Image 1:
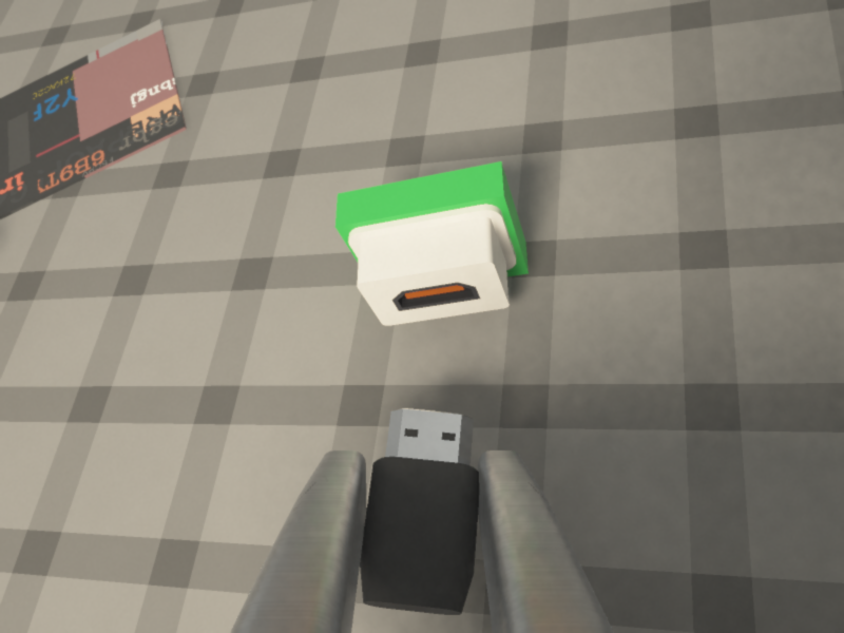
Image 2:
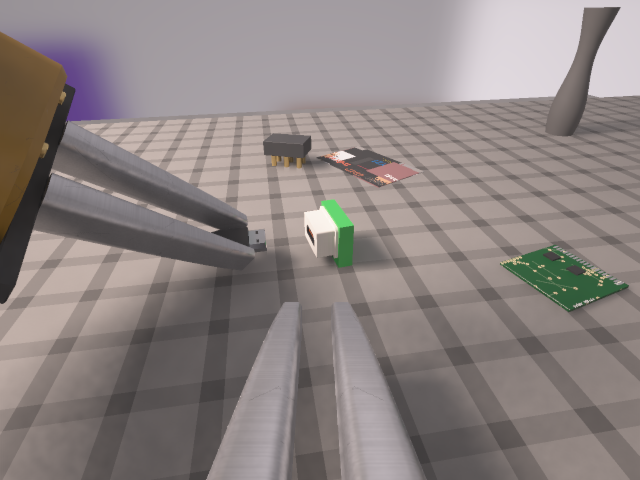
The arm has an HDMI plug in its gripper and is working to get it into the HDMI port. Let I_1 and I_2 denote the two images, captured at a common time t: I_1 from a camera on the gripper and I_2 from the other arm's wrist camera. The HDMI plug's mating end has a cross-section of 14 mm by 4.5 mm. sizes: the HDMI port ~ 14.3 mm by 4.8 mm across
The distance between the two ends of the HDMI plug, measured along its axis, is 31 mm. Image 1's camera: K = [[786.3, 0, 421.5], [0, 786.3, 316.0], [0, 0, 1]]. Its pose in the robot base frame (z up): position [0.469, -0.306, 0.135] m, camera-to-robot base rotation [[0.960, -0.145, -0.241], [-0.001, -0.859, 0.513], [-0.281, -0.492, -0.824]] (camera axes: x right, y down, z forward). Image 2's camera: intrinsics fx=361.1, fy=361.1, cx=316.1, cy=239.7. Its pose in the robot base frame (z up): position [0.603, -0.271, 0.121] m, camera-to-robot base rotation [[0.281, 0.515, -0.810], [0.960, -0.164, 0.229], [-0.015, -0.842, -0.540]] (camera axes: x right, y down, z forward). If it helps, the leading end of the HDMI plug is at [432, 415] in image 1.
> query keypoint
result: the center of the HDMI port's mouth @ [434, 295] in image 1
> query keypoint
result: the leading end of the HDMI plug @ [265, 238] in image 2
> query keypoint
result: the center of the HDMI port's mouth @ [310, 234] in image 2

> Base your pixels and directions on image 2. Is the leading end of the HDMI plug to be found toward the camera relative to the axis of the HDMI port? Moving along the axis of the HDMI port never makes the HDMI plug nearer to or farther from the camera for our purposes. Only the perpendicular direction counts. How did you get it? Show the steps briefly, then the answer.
Image 2: tip at [265, 238], HDMI port at [310, 234]
Image 1: tip at [432, 415], HDMI port at [434, 295]
Let g be the gap along the axis, d the offset away from image 2's camera, and s the offset downward in image 2
s ≈ -1.8 mm
In image 2 it looks 24.3 mm out along the axis: 0.98 g + 0.22 d = 24.3
In image 1 it looks -0.6 mm across the axis (right is positive): -0.68 d + 0.74 s = -0.6
Solving: g = 25.0 mm, d = -1.1 mm
=> Yes
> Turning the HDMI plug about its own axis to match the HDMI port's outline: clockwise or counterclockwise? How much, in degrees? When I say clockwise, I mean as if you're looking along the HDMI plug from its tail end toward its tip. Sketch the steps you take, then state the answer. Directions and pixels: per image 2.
Across its tip, its midline runs from [264, 229] to [266, 248]
Matched to the HDMI port, that would run from [265, 231] to [266, 245]
So it's rolled about 16° clockwise
=> Counterclockwise, 16 deg
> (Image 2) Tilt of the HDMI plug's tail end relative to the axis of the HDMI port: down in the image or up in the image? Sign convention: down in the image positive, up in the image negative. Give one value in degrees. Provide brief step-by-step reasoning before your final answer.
Tip at [265, 238]
10 mm back along its center line: [247, 240]
If it were straight, that would be at [247, 241]
The difference has a component of 0.7 px up in the image
At about 1.86 px/mm, that's 0.7 / 1.86 = 0.4 mm
Its tail end leans asin(0.4 / 10) = 2° that way, so its tip points down in the image
=> -2
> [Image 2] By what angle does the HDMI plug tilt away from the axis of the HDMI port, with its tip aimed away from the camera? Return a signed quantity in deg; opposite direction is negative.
-7
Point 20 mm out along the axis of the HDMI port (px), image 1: [435, 392]
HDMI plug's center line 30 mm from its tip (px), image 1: [413, 600]
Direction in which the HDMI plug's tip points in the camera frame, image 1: [0.10, -0.88, 0.46]
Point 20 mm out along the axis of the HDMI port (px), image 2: [275, 240]
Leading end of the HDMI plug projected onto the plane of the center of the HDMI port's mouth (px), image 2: [310, 231]
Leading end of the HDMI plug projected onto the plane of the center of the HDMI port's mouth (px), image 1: [431, 290]
